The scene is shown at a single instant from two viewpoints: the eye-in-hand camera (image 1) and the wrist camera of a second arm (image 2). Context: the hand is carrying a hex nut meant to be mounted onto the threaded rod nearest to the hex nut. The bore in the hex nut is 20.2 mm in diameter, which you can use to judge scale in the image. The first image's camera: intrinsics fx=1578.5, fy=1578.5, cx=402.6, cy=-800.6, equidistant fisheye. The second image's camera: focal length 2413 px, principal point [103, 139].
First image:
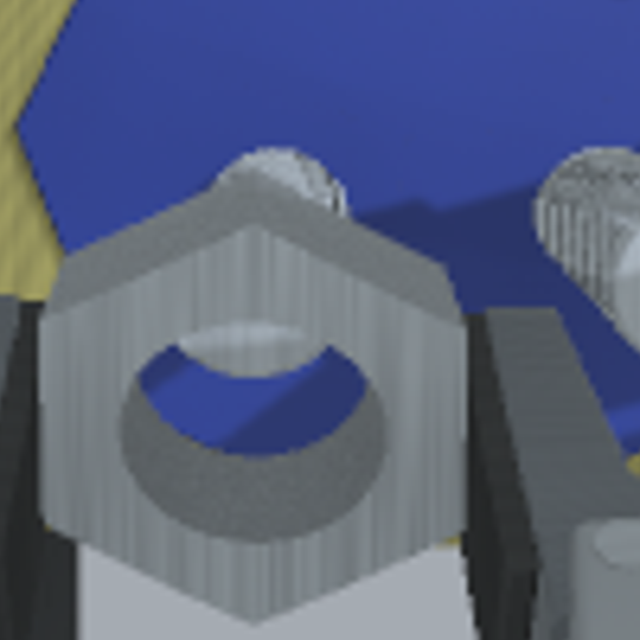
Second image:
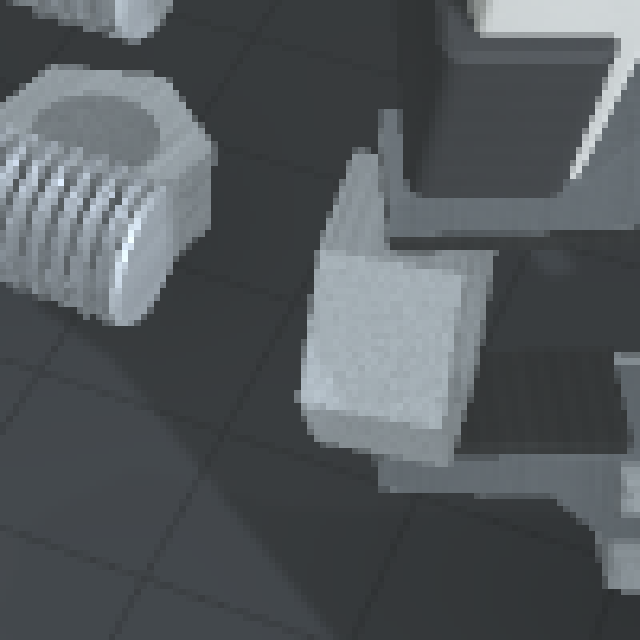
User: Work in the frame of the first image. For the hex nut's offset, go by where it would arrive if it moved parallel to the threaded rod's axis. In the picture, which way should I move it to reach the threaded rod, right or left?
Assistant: left

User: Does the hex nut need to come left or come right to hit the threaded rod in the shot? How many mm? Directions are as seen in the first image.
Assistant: Left, 2 mm
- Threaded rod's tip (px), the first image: [248, 292]
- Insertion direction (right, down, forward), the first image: [-0.03, 0.49, 0.87]
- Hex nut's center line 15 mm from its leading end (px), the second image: [455, 319]

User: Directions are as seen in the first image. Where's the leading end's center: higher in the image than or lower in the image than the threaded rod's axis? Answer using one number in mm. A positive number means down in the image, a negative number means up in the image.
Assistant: 2

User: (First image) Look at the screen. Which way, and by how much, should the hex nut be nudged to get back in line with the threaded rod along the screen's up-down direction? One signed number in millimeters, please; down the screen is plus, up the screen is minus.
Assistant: -2 mm
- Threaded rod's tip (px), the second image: [151, 256]
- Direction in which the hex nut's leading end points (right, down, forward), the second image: [-0.95, -0.16, 0.26]

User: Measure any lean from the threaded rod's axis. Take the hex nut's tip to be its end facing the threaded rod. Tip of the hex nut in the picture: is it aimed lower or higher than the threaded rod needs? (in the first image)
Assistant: higher
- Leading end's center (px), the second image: [333, 297]
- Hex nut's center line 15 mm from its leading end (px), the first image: [253, 426]
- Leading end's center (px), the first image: [253, 359]
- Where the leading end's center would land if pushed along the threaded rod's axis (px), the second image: [158, 236]
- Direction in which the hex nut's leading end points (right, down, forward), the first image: [-0.09, 0.34, 0.94]

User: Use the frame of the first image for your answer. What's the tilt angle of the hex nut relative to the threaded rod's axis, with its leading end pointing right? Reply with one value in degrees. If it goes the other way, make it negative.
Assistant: -3.1
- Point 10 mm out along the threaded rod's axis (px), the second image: [223, 282]
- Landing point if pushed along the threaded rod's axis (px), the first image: [266, 311]
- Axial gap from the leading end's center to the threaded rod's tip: 24 mm
